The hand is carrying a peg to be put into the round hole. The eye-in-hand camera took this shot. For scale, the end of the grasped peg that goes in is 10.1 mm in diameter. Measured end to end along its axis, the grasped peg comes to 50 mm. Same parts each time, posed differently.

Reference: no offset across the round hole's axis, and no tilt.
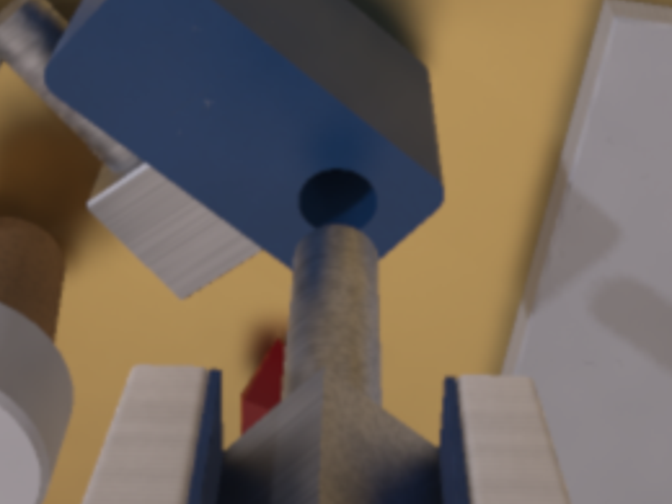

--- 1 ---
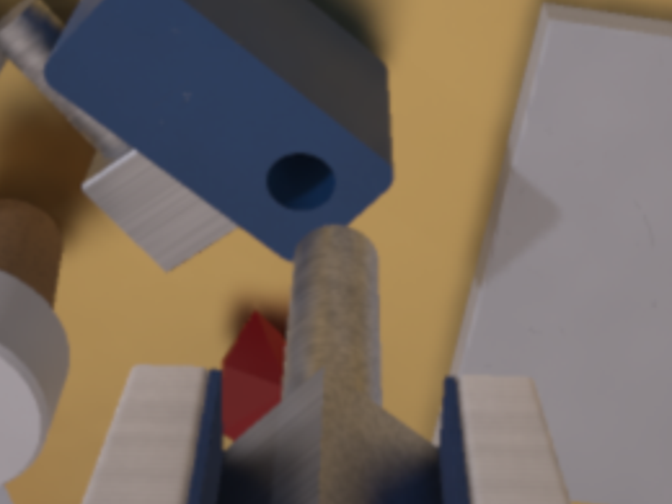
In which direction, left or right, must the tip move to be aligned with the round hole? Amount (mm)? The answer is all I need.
5 mm left
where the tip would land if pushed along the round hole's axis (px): (339, 129)

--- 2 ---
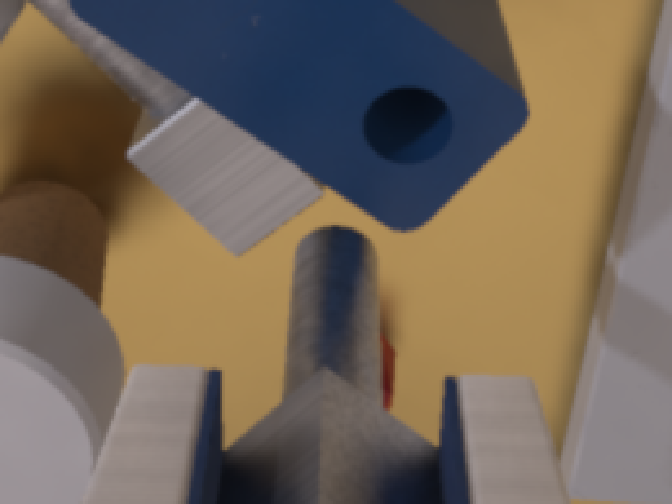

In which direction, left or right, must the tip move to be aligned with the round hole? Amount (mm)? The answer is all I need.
9 mm right
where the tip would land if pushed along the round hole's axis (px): (336, 252)

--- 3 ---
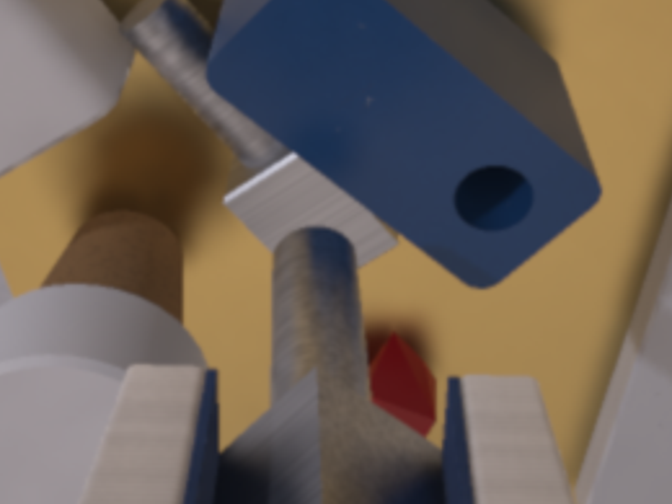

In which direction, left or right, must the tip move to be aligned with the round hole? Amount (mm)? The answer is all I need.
23 mm right
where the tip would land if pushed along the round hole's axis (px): (317, 201)

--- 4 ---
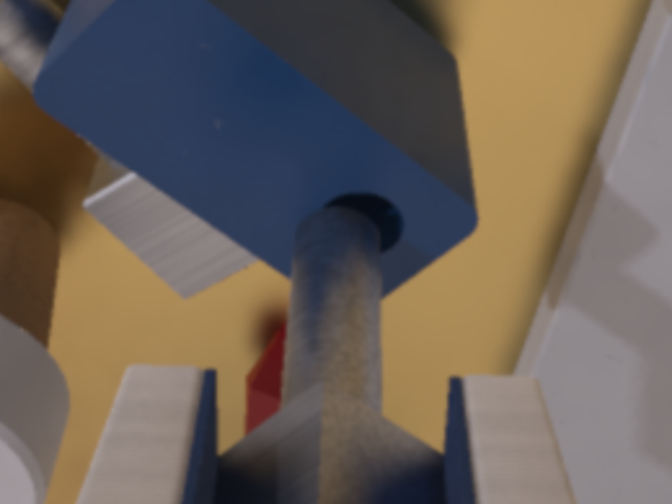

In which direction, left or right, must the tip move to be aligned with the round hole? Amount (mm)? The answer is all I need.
3 mm right
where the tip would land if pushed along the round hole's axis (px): (337, 238)

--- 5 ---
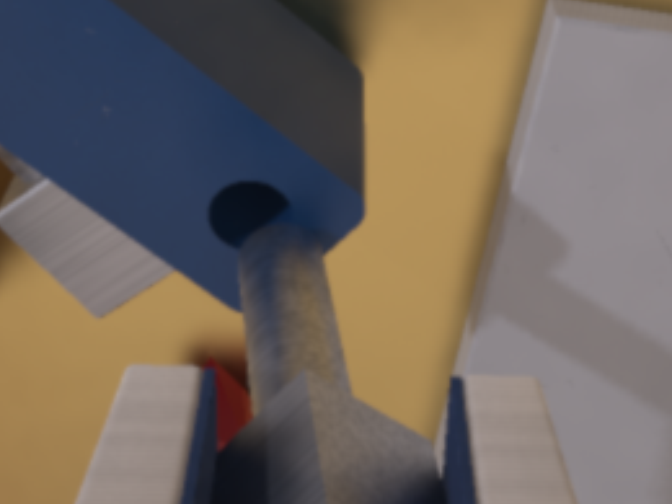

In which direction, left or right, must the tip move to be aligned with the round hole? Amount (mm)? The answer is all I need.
4 mm left
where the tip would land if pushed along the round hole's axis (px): (281, 244)

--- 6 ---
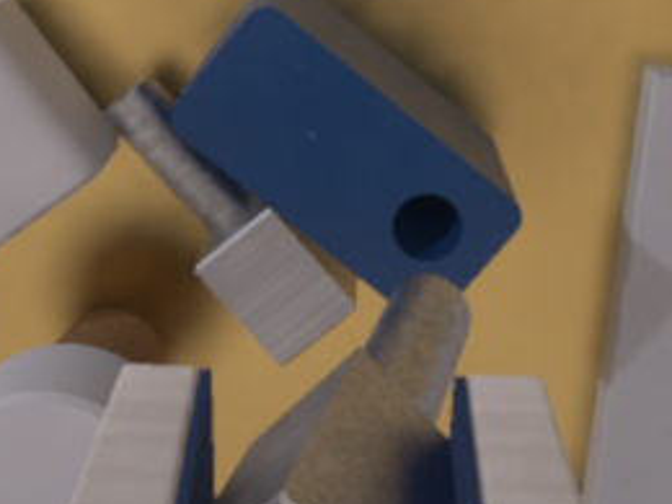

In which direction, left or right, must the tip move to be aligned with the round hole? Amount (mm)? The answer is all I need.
1 mm right
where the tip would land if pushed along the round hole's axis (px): (418, 224)

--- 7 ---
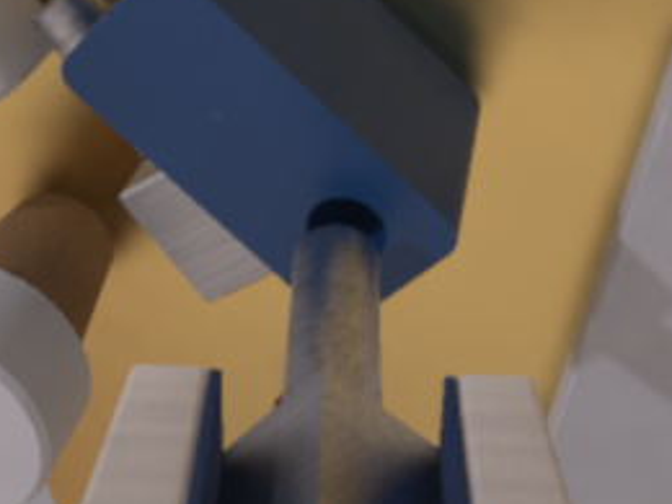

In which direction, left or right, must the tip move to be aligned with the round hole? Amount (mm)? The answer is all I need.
0 mm
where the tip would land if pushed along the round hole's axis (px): (345, 231)
